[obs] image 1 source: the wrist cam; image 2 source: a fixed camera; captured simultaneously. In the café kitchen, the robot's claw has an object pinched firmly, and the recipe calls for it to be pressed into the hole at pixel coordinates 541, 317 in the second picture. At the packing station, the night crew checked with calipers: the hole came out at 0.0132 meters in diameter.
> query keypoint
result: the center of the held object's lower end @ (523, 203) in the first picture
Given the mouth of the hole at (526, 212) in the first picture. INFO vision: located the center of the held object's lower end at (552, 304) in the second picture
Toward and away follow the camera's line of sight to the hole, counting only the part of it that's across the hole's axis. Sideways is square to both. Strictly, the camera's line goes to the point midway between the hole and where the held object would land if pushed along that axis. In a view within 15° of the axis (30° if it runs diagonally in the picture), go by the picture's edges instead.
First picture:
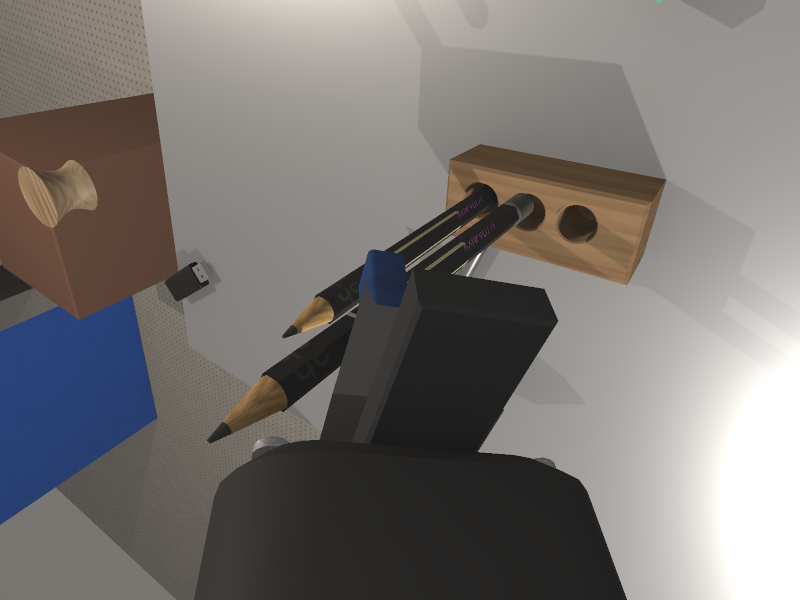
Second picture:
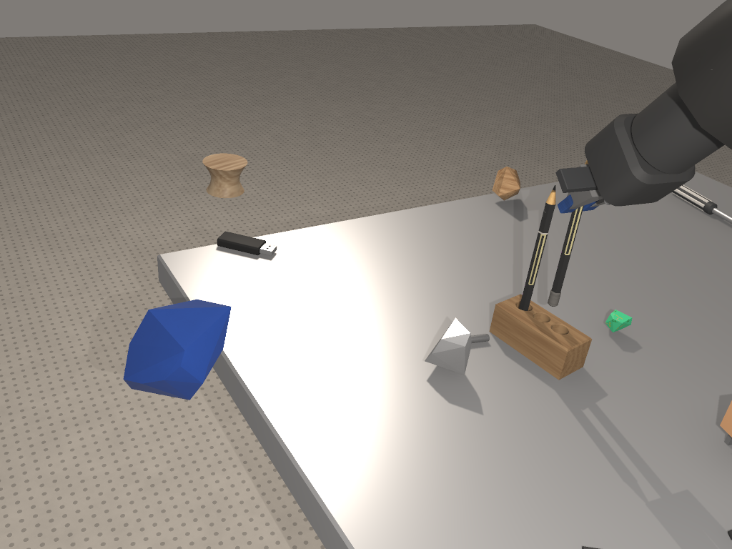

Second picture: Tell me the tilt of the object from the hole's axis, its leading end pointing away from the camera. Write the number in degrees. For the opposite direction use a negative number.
-1
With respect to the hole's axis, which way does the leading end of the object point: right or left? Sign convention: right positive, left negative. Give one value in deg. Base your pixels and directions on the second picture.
+1
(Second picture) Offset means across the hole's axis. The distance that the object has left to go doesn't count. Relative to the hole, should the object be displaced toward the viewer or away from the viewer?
Toward the viewer
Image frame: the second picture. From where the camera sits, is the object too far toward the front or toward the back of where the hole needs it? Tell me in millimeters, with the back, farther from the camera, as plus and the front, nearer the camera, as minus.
+5 mm
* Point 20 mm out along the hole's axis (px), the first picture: (504, 231)
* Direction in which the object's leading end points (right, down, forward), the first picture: [0.55, -0.42, 0.72]
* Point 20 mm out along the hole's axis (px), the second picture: (547, 295)
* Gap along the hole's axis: 10 mm
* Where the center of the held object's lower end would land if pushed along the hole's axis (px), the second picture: (549, 315)
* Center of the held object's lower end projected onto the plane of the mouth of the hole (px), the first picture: (534, 194)
